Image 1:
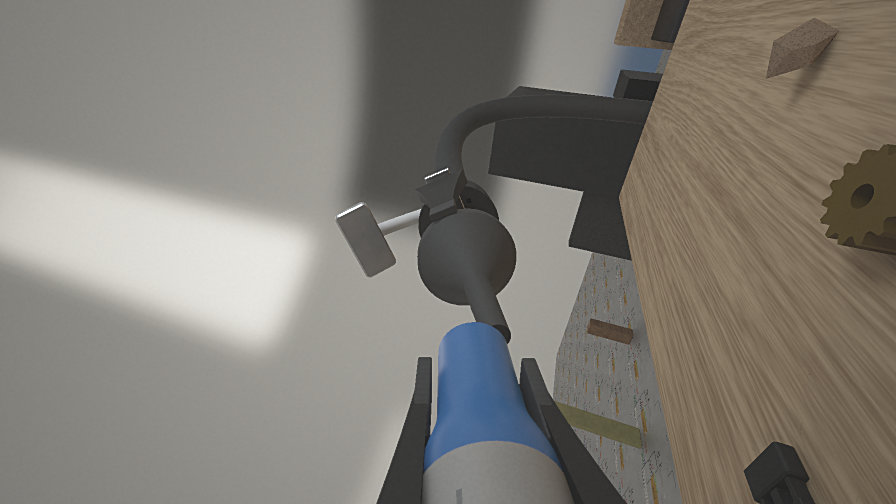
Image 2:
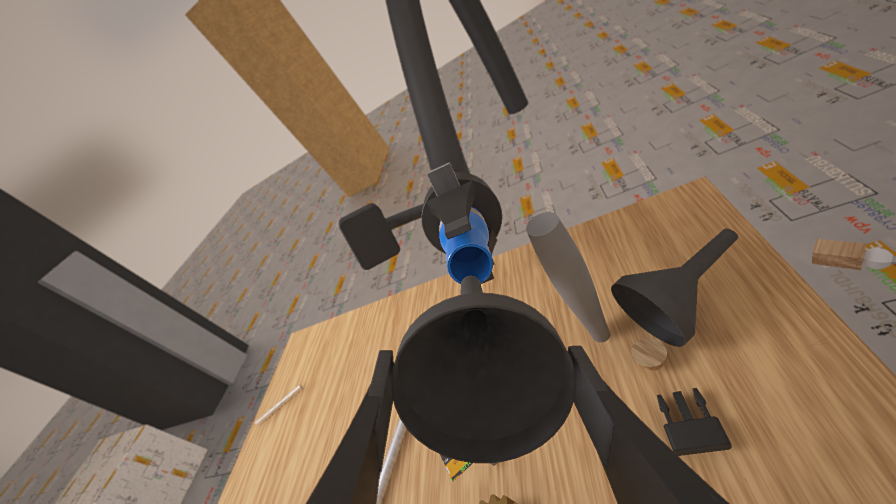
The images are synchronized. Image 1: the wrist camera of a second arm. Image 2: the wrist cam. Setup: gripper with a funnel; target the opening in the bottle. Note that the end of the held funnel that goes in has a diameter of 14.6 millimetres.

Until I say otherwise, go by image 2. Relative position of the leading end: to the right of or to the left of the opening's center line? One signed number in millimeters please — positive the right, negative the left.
-1.9
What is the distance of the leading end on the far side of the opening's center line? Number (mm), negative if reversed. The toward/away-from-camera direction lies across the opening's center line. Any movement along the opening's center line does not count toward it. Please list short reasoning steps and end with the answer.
Image 2: leading end at [470, 284], opening at [470, 265]
Image 1: leading end at [497, 337], opening at [473, 352]
Let g be the gap along the axis, d the offset away from image 2's camera, and s the offset to the right in image 2
s ≈ -1.9 mm
In image 2 it looks 11.4 mm out along the axis: 0.39 g + 0.92 d + 0.01 s = 11.4
In image 1 it looks 4.8 mm out along the axis: 0.57 g + 0.07 d - 0.82 s = 4.8
Solving: g = 4.4 mm, d = 10.6 mm
Answer: +10.6
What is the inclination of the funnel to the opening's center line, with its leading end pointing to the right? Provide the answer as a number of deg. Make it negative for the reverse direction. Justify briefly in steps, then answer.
Leading end at [470, 284]
50 mm back along its center line: [475, 325]
If it were straight, that would be at [479, 332]
The difference has a component of 2.7 px to the left
At about 2.16 px/mm, that's 2.7 / 2.16 = 1.2 mm
Its tail end leans asin(1.2 / 50) = 1° that way, so its leading end points to the right
Answer: +1
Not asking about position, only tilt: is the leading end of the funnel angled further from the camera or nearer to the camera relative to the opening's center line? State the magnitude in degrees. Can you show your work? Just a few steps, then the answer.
If it were straight, the funnel would be seen about 26° from end-on
It's seen about 22° from end-on
Its tail end leans 26 - 22 = 4° nearer to the camera, so its leading end points further from the camera
Answer: 4° further
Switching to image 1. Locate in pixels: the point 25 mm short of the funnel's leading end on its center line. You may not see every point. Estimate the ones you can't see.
[485, 307]
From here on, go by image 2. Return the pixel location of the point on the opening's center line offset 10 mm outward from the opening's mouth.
[471, 272]
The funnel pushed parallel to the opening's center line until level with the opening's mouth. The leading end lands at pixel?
[470, 281]
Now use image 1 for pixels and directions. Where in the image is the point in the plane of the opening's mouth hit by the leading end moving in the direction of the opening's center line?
[498, 343]
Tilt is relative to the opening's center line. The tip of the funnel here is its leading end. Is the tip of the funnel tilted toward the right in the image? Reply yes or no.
yes
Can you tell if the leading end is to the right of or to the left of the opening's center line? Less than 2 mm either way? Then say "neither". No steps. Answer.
right
